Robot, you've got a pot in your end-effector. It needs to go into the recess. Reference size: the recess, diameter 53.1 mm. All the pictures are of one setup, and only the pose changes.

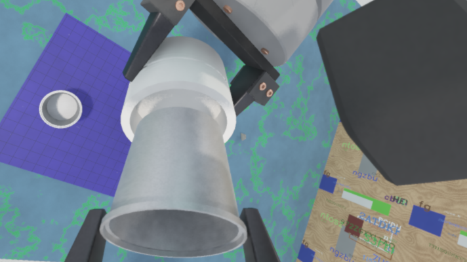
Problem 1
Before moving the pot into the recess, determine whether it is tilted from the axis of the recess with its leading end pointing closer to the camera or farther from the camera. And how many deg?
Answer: 0 degrees

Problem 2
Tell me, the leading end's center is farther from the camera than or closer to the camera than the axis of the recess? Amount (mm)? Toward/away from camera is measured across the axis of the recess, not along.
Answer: Closer, 6.3 mm

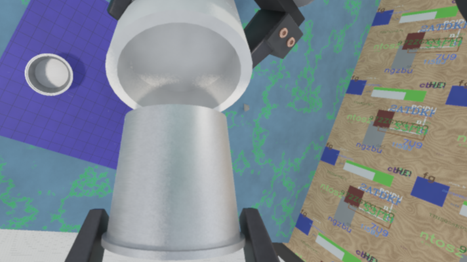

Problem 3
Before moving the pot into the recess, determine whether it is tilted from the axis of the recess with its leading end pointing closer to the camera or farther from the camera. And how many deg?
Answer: Closer, 22 degrees

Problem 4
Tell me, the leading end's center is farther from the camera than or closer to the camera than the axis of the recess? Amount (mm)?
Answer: Farther, 9.6 mm
